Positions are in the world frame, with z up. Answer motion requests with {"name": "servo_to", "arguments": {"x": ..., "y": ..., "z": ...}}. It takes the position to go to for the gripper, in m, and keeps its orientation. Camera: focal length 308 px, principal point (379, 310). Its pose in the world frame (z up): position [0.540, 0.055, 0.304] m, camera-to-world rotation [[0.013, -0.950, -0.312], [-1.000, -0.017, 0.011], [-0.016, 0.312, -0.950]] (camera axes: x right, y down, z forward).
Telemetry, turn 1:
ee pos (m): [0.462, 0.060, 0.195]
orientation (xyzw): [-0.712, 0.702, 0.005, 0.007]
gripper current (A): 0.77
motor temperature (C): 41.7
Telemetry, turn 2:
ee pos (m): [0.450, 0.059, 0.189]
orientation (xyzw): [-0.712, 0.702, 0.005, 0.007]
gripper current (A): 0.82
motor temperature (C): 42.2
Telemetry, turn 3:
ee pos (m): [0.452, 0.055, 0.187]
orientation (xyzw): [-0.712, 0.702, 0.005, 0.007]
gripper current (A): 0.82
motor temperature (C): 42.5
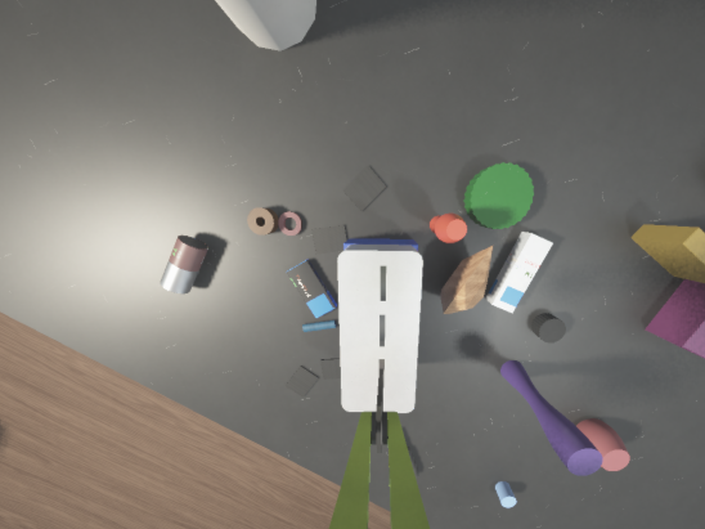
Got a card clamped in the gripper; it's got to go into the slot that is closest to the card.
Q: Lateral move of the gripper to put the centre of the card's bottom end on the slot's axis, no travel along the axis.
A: {"name": "servo_to", "arguments": {"x": 0.453, "y": 0.055, "z": 0.187}}
